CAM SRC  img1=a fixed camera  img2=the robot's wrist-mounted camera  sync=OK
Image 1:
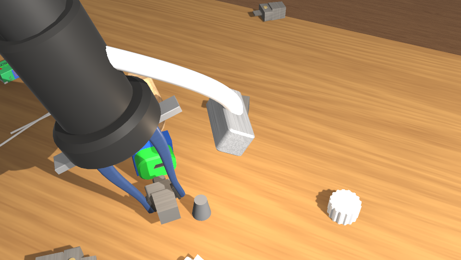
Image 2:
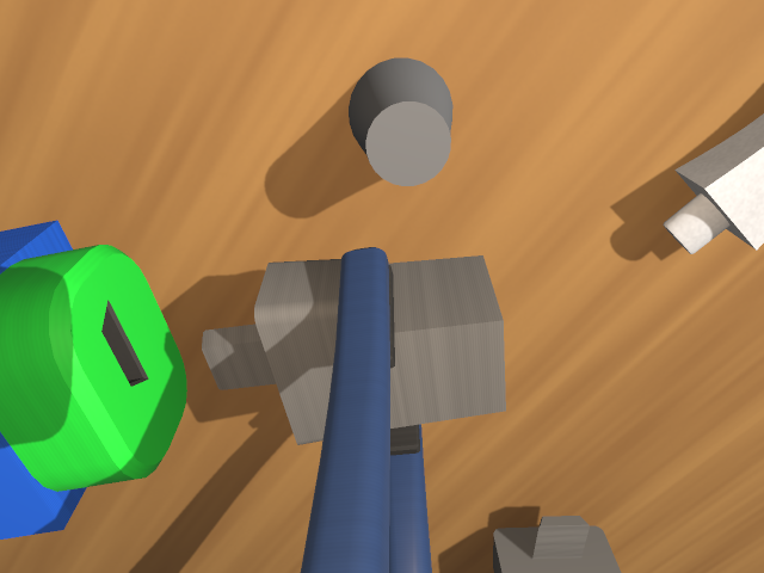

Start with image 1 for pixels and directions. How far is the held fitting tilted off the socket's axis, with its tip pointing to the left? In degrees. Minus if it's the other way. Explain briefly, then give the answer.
Tip at (158, 177)
30 mm back along its center line: (165, 200)
If it were straight, that would be at (166, 200)
The difference has a component of 1.4 px to the left
At about 1.12 px/mm, that's 1.4 / 1.12 = 1.2 mm
Its rear end leans asin(1.2 / 30) = 2° that way, so its tip points to the right
Answer: -2

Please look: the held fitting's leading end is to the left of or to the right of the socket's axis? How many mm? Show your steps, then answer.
Tip at (158, 177), socket at (161, 165)
Gap along the axis ≈ 12.5 mm
Pushed straight in, it lands at (154, 167)
Its miss has a component of 6.9 px to the left
Scale that way ≈ 1.04 px/mm
Offset = 6.9 / 1.04 = 6.6 mm
Answer: left, 6.6 mm

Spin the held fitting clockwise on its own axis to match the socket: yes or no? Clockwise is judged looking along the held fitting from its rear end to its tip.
yes

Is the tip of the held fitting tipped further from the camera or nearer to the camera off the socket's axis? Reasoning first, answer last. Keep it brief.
If it were straight, the held fitting would be seen about 50° from end-on
It's seen about 48° from end-on
Its rear end leans 50 - 48 = 2° nearer to the camera, so its tip points further from the camera
Answer: further
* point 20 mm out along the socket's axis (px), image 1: (166, 179)
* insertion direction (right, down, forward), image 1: [-0.37, -0.65, 0.67]
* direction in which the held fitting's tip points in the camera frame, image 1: [-0.32, -0.64, 0.70]
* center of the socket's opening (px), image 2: (123, 350)
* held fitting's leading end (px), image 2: (212, 364)
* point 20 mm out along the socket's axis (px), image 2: (241, 329)
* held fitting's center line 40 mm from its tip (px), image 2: (448, 336)
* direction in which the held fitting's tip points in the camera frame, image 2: [-0.99, 0.12, 0.07]
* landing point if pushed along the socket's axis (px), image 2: (142, 376)
